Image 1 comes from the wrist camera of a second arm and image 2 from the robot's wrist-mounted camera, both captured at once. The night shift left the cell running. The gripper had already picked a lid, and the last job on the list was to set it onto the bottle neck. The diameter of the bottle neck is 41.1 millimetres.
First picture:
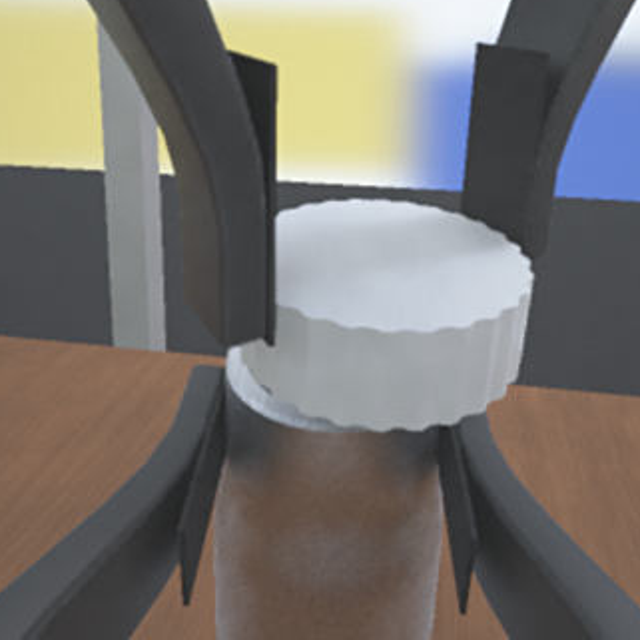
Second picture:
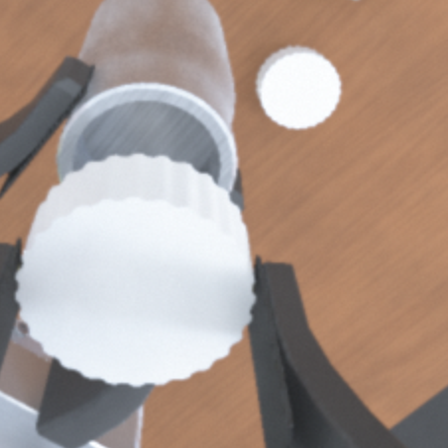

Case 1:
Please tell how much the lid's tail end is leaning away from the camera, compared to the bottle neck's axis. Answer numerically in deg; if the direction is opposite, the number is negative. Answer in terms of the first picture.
-1
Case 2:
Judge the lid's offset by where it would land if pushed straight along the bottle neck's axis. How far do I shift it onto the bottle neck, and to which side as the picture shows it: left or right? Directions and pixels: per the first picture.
7.2 mm to the left
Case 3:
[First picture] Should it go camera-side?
No.
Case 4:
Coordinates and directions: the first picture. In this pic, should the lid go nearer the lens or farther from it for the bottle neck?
Farther
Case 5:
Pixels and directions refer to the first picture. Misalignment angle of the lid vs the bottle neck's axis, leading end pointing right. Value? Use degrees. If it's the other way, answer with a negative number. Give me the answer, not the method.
-1
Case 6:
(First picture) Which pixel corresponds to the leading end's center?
(377, 333)
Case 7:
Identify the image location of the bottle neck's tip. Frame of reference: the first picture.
(336, 353)
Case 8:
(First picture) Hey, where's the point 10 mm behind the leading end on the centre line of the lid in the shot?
(382, 280)
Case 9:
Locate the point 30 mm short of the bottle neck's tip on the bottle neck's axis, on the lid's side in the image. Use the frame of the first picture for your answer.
(343, 205)
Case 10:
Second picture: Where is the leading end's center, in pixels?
(139, 246)
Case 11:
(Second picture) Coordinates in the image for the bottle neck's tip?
(146, 167)
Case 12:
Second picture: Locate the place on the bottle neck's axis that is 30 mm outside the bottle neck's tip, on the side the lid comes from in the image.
(140, 254)
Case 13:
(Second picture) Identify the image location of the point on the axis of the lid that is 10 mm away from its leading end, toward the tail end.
(136, 279)
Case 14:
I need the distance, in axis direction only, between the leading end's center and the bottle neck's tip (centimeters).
1.15
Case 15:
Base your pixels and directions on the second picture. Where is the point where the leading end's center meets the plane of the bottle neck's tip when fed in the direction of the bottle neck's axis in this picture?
(141, 214)
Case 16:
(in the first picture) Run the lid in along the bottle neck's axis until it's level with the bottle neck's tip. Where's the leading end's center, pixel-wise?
(374, 391)
